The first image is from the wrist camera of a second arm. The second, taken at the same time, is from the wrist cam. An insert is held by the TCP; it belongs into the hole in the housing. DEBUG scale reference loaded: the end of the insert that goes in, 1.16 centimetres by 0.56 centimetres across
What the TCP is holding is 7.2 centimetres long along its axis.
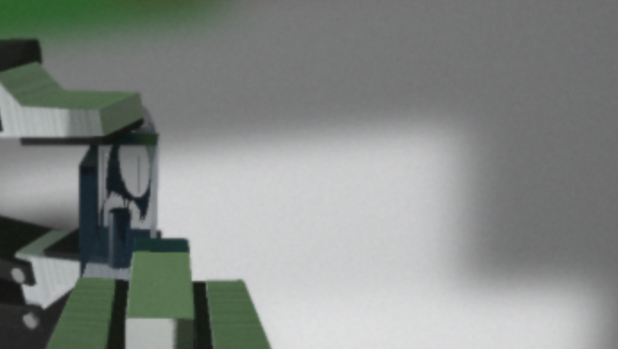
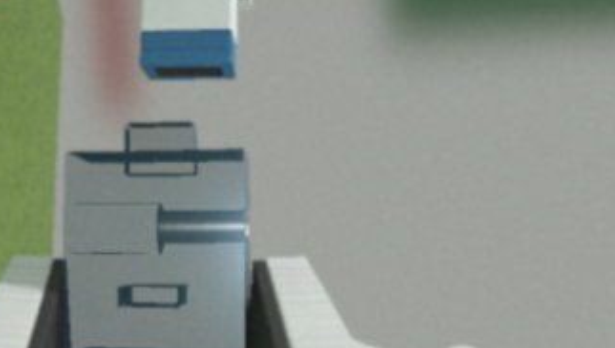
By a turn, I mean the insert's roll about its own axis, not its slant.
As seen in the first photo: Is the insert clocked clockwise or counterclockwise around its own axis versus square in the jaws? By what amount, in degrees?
Clockwise, 10.0°
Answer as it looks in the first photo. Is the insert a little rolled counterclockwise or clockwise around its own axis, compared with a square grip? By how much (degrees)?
Clockwise, 10.0°
